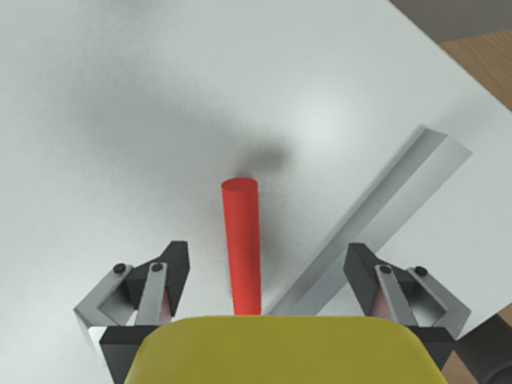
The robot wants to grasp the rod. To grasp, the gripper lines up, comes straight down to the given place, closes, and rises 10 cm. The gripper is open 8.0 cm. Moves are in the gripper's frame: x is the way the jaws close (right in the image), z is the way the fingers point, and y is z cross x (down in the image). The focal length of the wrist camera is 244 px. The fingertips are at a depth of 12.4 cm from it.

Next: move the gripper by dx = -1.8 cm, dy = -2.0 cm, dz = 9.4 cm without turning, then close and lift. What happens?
The fingers miss it, and close on air.
